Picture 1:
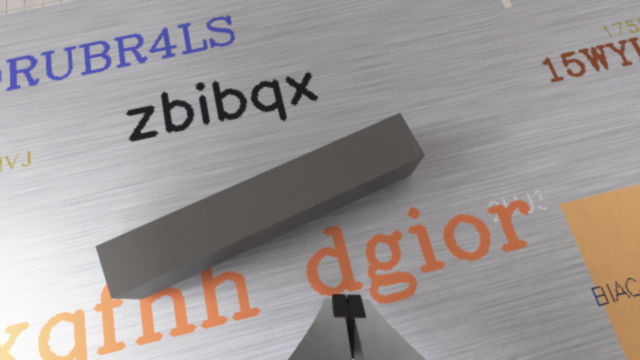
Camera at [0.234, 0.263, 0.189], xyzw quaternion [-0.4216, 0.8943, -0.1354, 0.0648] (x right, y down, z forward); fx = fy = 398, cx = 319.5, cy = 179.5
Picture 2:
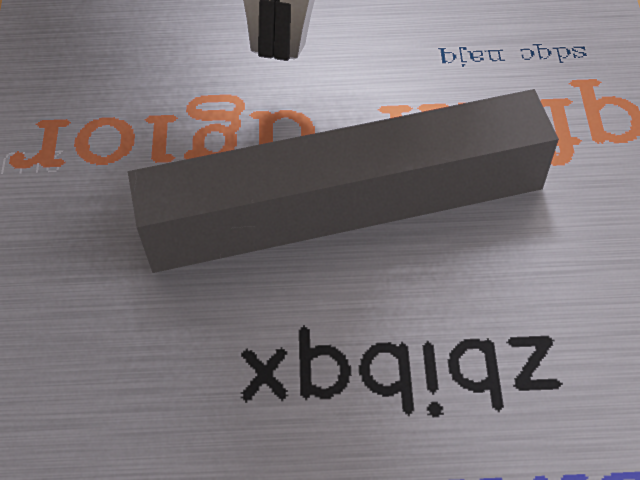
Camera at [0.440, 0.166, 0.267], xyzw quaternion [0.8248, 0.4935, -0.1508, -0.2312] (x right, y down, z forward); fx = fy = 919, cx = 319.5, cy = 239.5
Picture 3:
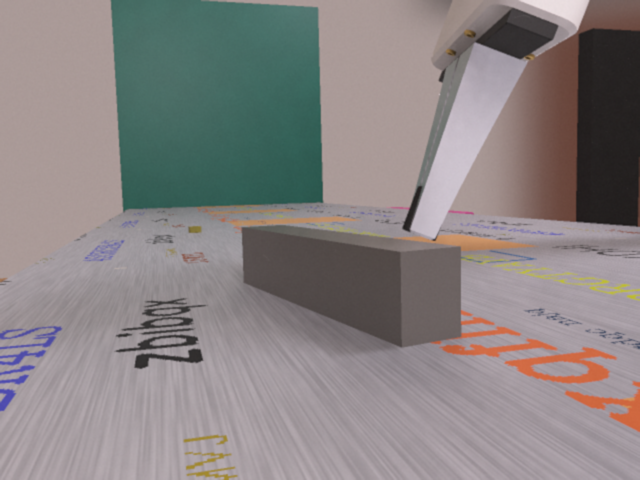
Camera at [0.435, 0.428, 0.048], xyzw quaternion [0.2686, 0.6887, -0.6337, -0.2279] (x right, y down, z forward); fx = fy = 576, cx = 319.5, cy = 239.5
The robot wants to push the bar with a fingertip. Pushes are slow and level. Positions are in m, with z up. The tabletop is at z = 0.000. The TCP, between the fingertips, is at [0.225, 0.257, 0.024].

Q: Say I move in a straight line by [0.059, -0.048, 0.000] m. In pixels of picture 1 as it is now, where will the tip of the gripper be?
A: [341, 134]

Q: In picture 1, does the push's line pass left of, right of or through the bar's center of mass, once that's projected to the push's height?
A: Right of it

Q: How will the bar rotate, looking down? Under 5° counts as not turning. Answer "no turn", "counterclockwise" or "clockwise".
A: counterclockwise
